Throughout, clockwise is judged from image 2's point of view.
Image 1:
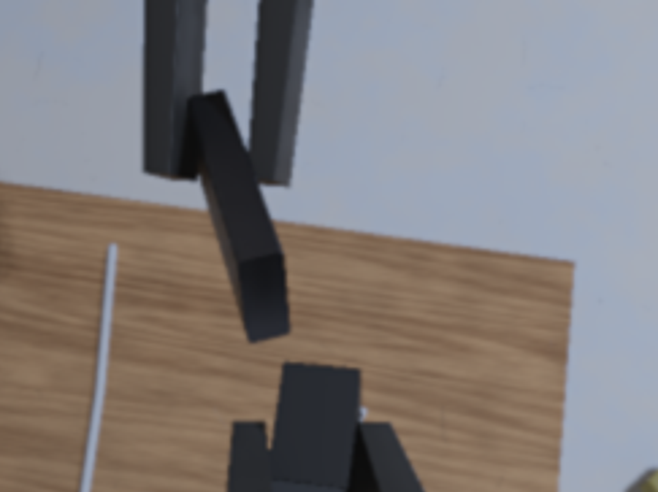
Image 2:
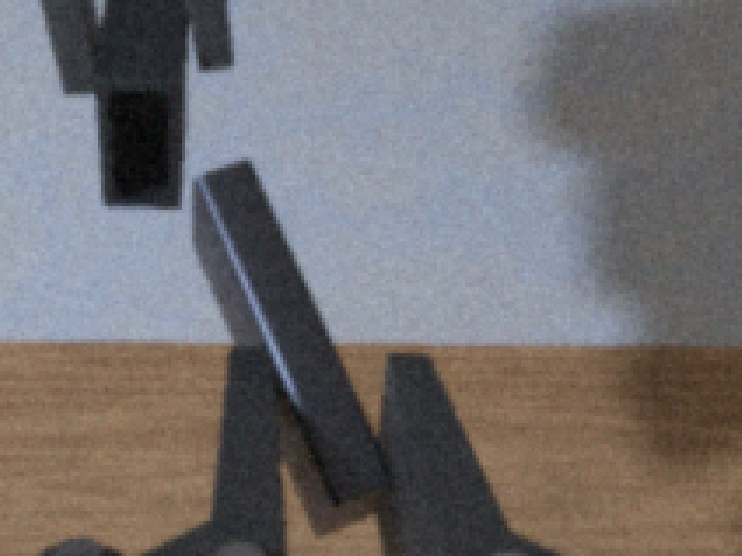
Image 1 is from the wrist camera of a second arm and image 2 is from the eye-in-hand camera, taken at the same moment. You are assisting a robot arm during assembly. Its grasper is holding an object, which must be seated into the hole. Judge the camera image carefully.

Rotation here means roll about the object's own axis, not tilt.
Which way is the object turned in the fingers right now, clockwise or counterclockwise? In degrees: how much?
0.5° clockwise
